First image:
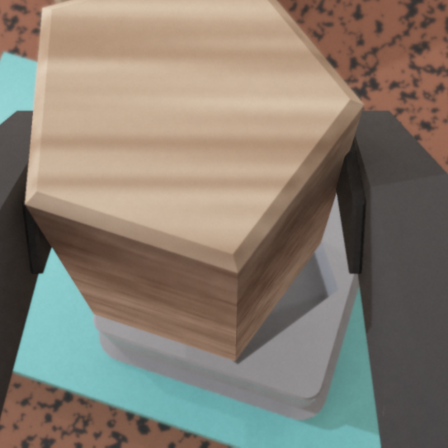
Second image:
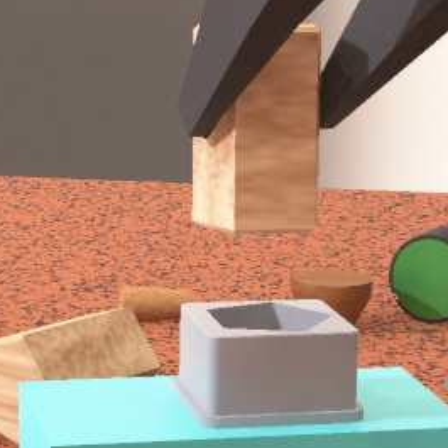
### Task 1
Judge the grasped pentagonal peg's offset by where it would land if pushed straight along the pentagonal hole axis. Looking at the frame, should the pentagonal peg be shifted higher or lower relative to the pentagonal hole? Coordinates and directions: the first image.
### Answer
Higher
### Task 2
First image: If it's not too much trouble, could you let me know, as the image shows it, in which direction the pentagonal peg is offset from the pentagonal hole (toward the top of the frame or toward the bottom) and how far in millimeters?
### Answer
Toward the bottom of the frame, 3 mm
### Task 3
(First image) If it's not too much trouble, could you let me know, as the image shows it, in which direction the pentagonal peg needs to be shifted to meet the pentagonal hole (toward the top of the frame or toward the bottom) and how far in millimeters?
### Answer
Toward the top of the frame, 3 mm
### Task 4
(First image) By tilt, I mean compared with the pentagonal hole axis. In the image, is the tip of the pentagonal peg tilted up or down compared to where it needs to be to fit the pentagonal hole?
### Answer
down
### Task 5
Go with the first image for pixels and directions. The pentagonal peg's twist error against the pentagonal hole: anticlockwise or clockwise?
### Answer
The twist error is anticlockwise.
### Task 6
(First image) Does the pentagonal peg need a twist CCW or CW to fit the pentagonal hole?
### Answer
It needs a 17.9° twist CW.
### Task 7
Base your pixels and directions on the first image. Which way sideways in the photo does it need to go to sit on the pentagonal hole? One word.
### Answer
right
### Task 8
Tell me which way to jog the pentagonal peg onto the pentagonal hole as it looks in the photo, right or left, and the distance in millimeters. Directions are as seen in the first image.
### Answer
Right, 5 millimeters
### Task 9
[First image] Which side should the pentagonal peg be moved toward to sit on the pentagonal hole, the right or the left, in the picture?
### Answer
right
